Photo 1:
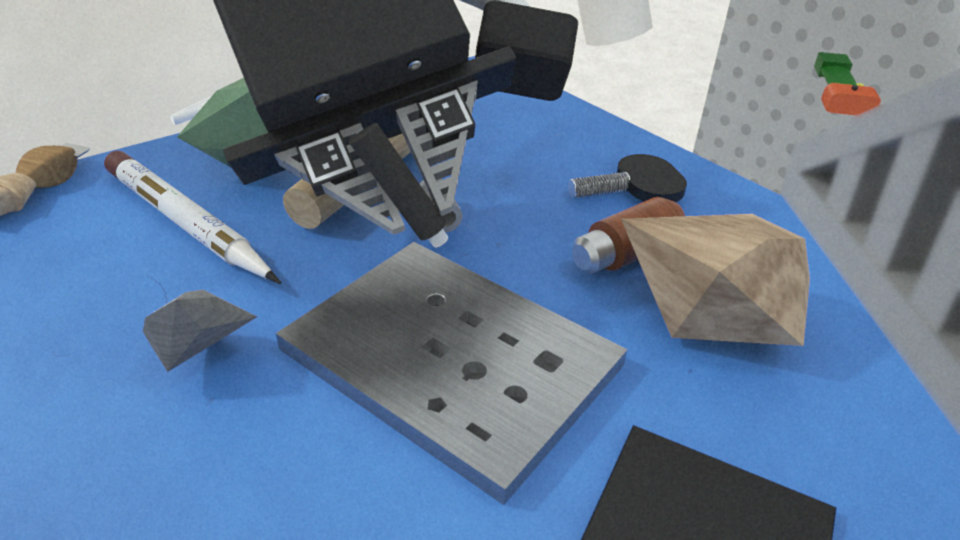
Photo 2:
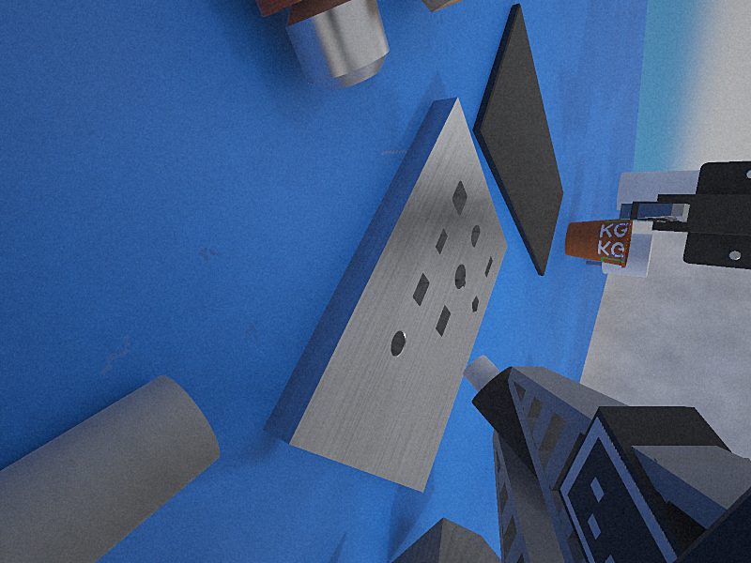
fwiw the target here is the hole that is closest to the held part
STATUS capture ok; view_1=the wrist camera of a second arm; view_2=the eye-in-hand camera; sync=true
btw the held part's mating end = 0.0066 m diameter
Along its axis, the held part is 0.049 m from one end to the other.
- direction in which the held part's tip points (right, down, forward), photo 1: [0.52, 0.74, 0.43]
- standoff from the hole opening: 24 mm
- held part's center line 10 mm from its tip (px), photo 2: (506,400)
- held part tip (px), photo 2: (473,364)
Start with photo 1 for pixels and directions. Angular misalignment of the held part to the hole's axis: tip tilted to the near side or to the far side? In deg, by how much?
near side, 10°
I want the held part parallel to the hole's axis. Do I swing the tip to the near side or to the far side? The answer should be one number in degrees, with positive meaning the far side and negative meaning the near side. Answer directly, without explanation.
10
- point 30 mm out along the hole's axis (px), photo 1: (434,236)
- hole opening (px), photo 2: (398,343)
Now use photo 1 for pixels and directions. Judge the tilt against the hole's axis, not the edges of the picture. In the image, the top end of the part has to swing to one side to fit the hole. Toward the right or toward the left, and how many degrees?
Toward the right, 32°
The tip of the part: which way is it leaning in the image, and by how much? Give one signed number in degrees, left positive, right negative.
-32°
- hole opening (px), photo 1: (435,299)
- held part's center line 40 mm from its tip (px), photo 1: (378,154)
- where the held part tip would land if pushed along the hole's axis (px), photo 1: (441,290)
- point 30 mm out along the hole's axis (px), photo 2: (509,373)
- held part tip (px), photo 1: (441,241)
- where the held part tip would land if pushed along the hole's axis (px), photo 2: (387,341)
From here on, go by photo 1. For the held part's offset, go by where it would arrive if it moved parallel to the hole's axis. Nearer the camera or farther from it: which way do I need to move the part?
Nearer the camera.
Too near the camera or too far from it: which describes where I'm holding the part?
Too far from it.
